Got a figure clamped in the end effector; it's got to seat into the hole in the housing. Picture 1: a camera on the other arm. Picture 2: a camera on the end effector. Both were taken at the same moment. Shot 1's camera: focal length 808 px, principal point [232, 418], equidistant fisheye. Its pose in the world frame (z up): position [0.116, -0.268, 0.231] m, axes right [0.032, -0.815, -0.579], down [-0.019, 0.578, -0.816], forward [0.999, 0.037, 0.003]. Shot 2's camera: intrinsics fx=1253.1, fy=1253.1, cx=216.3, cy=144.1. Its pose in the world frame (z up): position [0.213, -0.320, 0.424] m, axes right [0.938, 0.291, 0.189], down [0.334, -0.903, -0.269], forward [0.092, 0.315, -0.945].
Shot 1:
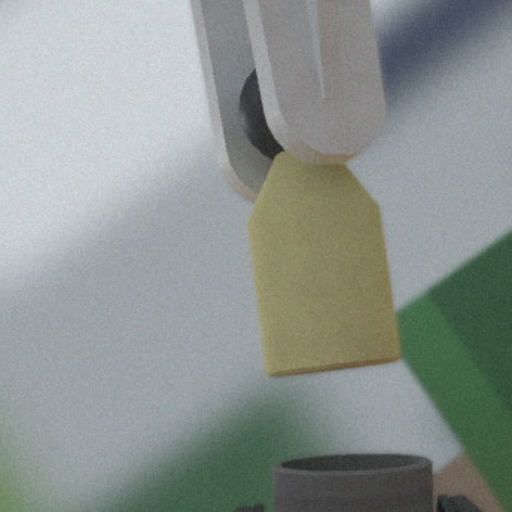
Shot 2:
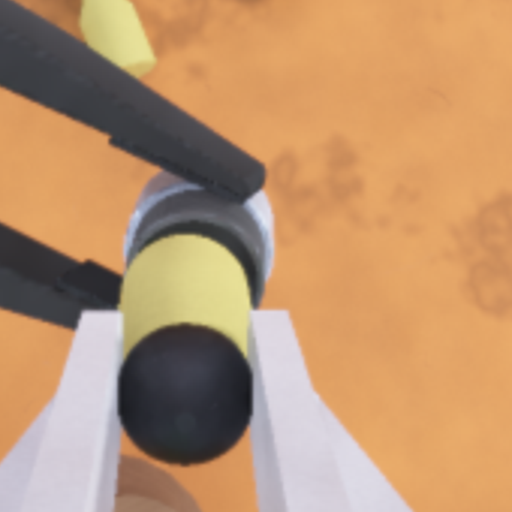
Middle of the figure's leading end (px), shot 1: [333, 369]
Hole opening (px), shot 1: [352, 461]
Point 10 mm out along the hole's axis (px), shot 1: [349, 395]
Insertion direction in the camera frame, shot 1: [0.05, 1.00, 0.06]
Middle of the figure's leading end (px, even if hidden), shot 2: [185, 294]
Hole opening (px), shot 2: [194, 280]
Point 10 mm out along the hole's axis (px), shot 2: [191, 302]
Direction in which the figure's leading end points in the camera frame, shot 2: [-0.03, -0.19, 0.98]
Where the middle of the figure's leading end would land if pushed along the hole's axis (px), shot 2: [189, 265]
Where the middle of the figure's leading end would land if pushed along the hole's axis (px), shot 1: [337, 463]

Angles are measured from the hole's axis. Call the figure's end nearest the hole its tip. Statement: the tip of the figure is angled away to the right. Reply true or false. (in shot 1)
true

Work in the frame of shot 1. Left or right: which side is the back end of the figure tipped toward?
Left

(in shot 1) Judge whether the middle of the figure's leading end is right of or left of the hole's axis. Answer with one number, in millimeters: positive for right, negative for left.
-2

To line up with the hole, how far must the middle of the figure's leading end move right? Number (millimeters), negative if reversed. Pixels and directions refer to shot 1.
2

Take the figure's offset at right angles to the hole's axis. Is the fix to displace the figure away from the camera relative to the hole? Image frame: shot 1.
Yes

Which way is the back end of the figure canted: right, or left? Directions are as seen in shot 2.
It's canted right.
